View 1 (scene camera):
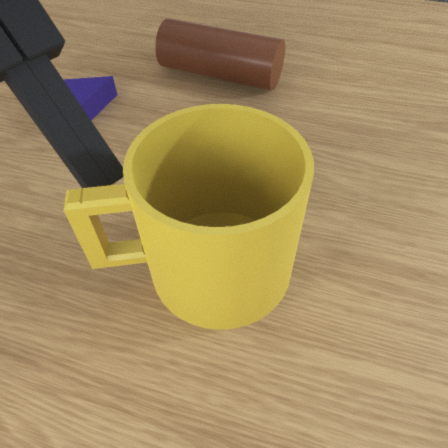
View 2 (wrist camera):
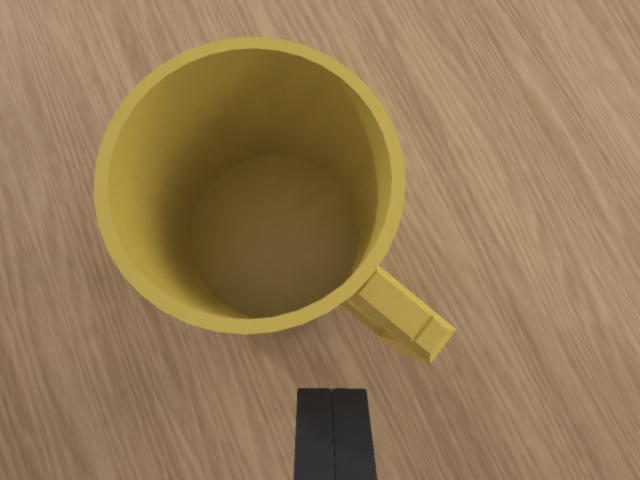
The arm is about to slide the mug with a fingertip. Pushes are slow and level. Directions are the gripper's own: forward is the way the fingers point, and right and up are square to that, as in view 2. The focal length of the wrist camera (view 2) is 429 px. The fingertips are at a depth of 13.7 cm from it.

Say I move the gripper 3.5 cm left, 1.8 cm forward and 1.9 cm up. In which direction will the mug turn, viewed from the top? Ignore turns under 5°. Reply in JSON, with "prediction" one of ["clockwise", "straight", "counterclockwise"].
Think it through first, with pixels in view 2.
The push goes from (331, 395) to (226, 312).
In view 2, it goes mostly left.
The center of mass is at (280, 228). Projected to the push's height, it's at (279, 224).
The push's line passes below the center of mass.
Pushing left, below the center of mass, turns it clockwise.
Answer: {"prediction": "clockwise"}

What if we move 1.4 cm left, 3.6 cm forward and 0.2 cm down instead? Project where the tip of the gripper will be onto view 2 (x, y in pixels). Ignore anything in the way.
(291, 321)

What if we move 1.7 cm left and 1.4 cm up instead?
(275, 364)
